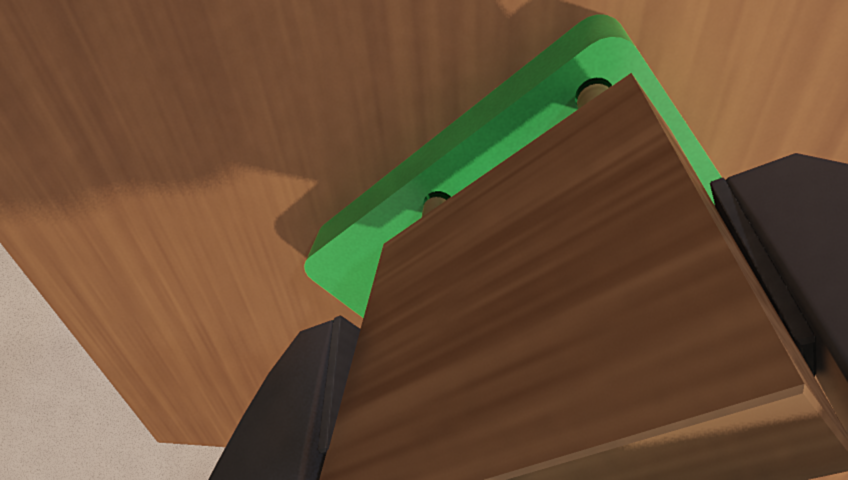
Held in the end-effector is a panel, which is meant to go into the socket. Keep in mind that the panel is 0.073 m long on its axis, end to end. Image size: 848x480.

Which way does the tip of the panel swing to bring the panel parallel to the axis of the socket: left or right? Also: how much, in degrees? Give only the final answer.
0 deg
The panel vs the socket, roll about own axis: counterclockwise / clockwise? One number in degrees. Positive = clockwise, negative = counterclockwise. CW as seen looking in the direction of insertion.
0
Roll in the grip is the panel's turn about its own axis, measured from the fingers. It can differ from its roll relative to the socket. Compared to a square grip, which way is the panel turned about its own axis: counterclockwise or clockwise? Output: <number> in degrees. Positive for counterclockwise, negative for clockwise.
12
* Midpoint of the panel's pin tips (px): x=508, y=158
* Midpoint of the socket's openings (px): x=509, y=154
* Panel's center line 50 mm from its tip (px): x=515, y=341
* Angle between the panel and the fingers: 13 deg
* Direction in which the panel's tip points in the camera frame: [0.11, -0.63, 0.77]
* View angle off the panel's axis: 30 deg
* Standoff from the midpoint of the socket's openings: 1 mm
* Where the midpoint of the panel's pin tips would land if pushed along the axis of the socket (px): x=508, y=155
